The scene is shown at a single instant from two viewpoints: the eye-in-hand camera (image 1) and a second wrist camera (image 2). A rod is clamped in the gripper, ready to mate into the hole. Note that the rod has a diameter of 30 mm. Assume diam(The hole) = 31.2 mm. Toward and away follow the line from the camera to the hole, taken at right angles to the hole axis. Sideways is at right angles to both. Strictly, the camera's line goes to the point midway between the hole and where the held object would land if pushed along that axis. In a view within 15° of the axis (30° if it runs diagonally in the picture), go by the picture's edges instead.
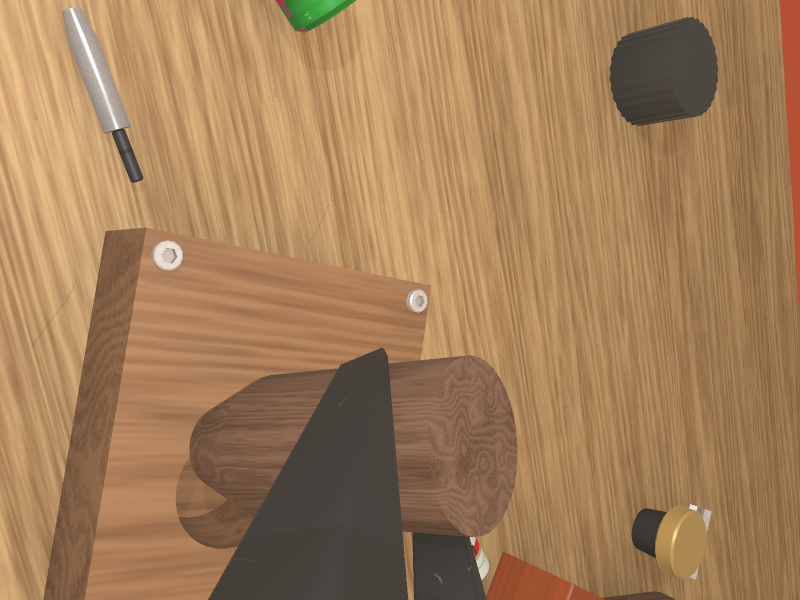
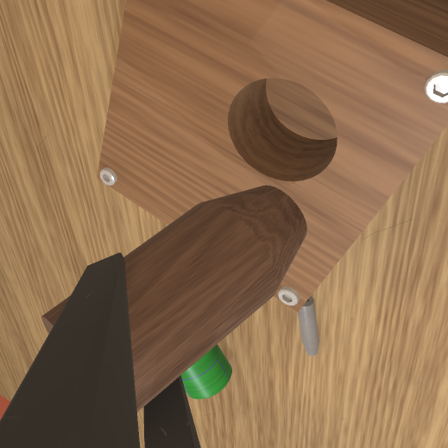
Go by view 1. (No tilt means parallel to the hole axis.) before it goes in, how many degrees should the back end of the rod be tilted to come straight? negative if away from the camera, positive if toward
+7°
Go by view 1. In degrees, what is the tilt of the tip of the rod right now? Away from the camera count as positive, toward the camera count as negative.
-7°
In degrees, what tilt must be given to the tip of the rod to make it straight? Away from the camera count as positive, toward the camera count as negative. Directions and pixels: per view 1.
+7°
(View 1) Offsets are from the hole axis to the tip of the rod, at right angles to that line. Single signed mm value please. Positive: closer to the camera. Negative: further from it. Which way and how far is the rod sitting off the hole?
16.6
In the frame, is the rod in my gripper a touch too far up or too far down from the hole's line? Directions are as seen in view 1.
up
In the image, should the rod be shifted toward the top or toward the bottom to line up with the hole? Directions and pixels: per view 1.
Toward the bottom
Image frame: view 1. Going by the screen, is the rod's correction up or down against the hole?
The correction is down on the screen.
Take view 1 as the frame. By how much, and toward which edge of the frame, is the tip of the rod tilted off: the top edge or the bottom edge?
18° toward the bottom edge
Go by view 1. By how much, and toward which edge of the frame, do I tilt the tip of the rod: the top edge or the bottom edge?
18° toward the top edge
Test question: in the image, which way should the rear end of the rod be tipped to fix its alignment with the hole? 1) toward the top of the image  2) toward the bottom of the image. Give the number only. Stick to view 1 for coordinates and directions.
2
